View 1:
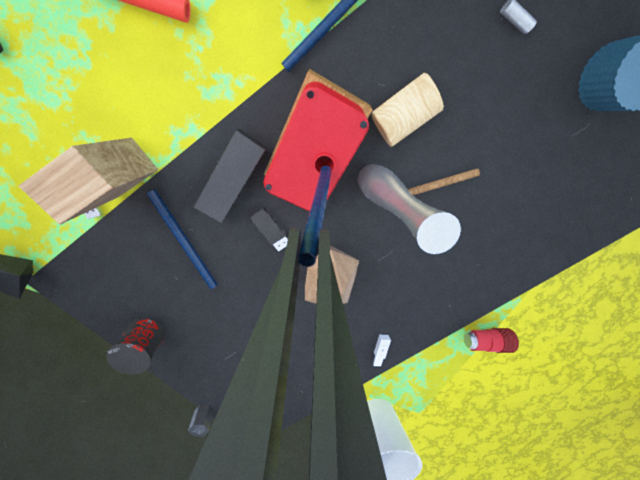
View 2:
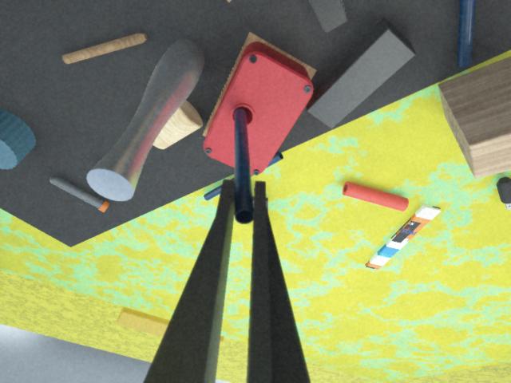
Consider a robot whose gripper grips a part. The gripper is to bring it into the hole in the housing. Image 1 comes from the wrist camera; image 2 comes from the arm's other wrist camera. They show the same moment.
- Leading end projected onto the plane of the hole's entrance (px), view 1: [326, 169]
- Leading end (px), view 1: [326, 171]
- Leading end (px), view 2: [240, 114]
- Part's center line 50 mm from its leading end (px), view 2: [241, 150]
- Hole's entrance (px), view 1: [324, 165]
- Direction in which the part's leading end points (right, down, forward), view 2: [-0.06, -0.59, 0.80]

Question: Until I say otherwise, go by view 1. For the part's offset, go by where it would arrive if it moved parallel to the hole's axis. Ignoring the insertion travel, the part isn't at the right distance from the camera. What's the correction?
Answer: Bring it closer to the camera.

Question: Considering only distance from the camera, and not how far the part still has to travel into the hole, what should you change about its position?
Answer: Move it closer to the camera
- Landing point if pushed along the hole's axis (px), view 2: [240, 112]
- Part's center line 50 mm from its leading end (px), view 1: [319, 202]
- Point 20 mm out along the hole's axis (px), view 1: [324, 175]

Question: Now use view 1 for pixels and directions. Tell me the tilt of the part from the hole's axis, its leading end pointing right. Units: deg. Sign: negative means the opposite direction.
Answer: 4

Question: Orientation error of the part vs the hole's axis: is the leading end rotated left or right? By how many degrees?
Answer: Right, 4°
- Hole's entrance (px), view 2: [242, 116]

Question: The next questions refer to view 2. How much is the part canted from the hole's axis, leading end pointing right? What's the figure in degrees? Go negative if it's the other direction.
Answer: -4

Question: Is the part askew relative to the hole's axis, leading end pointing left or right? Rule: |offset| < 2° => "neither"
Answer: Left
